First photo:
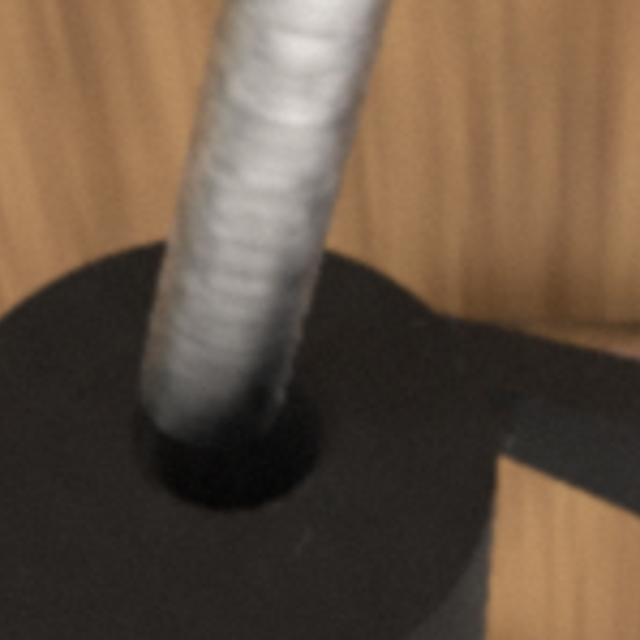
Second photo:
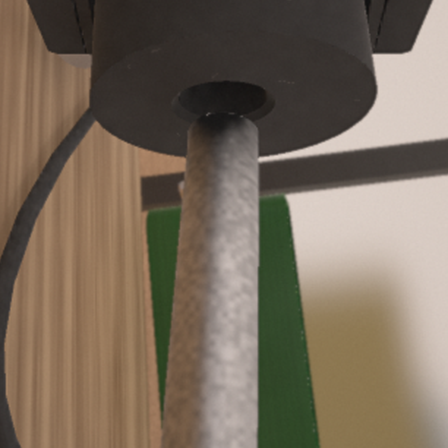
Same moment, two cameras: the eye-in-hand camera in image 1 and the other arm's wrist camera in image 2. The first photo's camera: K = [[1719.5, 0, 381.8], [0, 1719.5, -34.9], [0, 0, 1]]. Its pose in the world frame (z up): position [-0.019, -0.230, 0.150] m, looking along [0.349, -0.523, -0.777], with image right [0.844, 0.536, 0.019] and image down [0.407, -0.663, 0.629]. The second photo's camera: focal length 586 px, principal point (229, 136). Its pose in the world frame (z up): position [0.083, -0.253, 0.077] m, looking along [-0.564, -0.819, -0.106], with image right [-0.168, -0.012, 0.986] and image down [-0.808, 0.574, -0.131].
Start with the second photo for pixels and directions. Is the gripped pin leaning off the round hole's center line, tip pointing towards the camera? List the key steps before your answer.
If it were straight, the gripped pin would be seen about 66° from end-on
It's seen about 55° from end-on
Its tail end leans 66 - 55 = 11° towards the camera, so its tip points away from the camera
Answer: no
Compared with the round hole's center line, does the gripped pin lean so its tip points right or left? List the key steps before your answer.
Tip at (223, 130)
30 mm back along its center line: (215, 315)
If it were straight, that would be at (231, 325)
The difference has a component of 15.2 px left
At about 7.34 px/mm, that's 15.2 / 7.34 = 2.1 mm
Its tail end leans asin(2.1 / 30) = 4° that way, so its tip points right
Answer: right
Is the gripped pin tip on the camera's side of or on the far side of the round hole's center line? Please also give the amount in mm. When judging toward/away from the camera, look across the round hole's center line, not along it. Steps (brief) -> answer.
The second photo: tip at (223, 130), round hole at (223, 105)
The first photo: tip at (208, 395), round hole at (234, 427)
Let g be the gap along the axis, d the offset away from the second photo's camera, and s the offset to the right in the second photo
s ≈ -0.1 mm
In the second photo it looks 4.0 mm out along the axis: 0.9 g + 0.44 d = 4.0
In the first photo it looks -1.9 mm across the axis (right is positive): -0.97 d - 0.25 s = -1.9
Solving: g = 3.5 mm, d = 2.0 mm
Answer: far side, 2.0 mm
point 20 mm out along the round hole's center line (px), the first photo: (222, 252)
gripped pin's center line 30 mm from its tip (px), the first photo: (279, 106)
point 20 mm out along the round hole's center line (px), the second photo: (228, 228)
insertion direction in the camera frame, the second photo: [-0.04, -0.92, 0.39]
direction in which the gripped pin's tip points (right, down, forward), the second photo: [0.03, -0.82, 0.57]
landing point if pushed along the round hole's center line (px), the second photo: (222, 110)
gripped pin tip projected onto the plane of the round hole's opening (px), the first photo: (211, 424)
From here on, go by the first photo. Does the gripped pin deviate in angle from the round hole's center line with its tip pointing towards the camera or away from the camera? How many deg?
towards, 1 degree
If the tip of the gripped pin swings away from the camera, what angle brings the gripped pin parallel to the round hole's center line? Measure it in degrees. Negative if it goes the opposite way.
1
